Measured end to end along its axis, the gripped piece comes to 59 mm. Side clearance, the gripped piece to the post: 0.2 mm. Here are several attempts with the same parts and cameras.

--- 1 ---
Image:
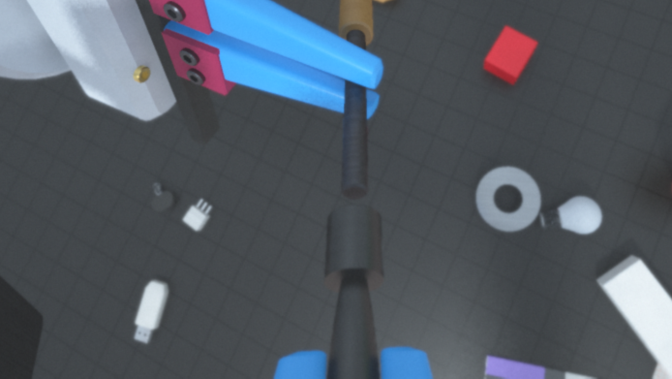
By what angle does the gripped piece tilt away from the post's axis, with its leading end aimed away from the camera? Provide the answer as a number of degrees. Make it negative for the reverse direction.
0.0
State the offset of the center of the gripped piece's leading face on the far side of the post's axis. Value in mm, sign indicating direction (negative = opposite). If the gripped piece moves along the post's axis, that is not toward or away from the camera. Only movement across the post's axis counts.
0.0
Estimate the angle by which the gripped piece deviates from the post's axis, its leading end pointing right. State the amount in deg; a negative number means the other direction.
0.0
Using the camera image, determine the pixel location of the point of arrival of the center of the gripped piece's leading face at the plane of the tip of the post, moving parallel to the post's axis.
[354, 193]

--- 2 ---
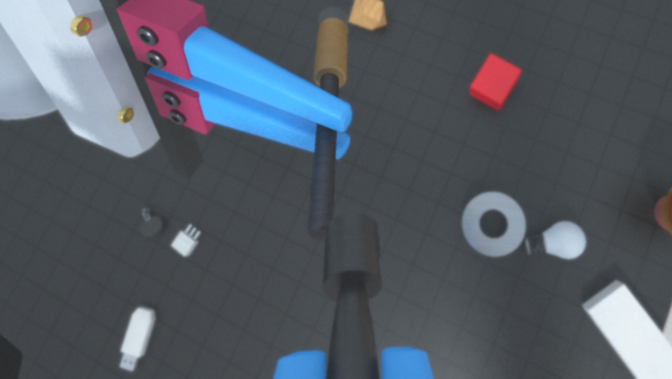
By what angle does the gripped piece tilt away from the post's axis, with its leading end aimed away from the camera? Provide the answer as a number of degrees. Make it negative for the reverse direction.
+5.5
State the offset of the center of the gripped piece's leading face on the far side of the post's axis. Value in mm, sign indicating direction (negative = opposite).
-8.8
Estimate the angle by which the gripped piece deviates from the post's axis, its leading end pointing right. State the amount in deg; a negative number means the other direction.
-0.3
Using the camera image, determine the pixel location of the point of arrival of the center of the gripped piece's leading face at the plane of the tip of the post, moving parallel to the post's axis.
[352, 211]
